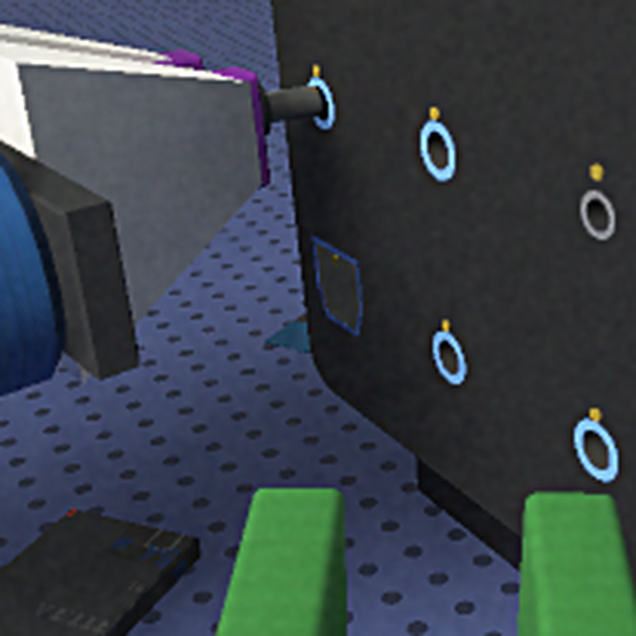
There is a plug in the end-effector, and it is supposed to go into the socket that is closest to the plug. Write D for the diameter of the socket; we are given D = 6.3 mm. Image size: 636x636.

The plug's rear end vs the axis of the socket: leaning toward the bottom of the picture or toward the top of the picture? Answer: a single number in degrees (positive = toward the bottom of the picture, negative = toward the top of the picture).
-3
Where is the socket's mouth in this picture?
x=320, y=103
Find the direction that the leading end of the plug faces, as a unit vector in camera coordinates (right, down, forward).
[0.86, -0.23, 0.46]
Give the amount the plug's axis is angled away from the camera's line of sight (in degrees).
67
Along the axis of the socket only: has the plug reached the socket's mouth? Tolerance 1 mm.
Yes
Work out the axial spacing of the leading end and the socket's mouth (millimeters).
0.3
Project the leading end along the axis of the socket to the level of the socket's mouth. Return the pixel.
x=320, y=99
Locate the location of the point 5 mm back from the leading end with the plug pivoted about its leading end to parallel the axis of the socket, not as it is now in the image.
x=294, y=105
